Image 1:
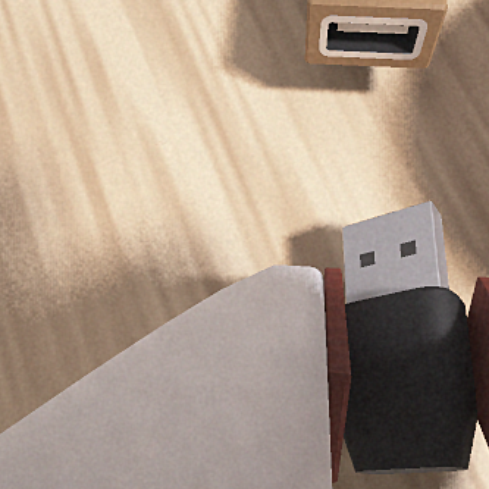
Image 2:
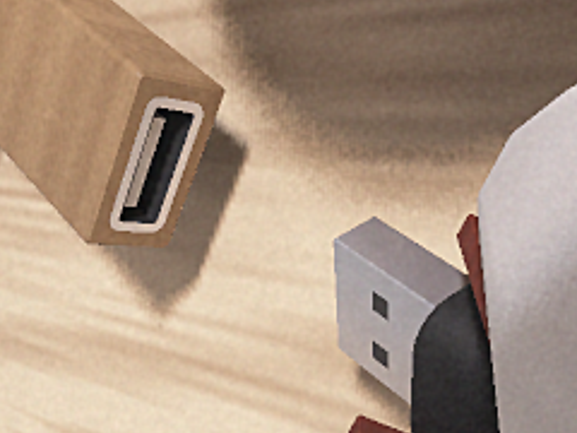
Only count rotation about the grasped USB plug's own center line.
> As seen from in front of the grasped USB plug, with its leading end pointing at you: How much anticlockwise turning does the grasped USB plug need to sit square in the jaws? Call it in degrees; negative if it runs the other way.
31

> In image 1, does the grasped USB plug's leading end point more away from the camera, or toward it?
Away
